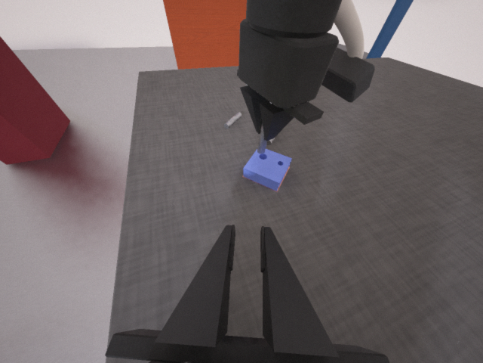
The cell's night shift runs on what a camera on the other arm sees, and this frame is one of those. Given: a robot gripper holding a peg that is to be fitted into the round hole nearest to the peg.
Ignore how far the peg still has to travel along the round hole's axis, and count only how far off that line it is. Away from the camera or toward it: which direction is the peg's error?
Toward the camera.
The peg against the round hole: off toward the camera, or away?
toward the camera
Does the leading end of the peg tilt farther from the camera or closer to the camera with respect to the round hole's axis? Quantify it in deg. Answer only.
0.6° closer
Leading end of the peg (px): (260, 151)
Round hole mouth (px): (263, 156)
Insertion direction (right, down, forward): [-0.01, 0.59, 0.81]
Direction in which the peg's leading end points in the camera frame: [-0.05, 0.59, 0.81]
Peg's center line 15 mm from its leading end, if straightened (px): (262, 141)
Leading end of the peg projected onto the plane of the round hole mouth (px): (260, 157)
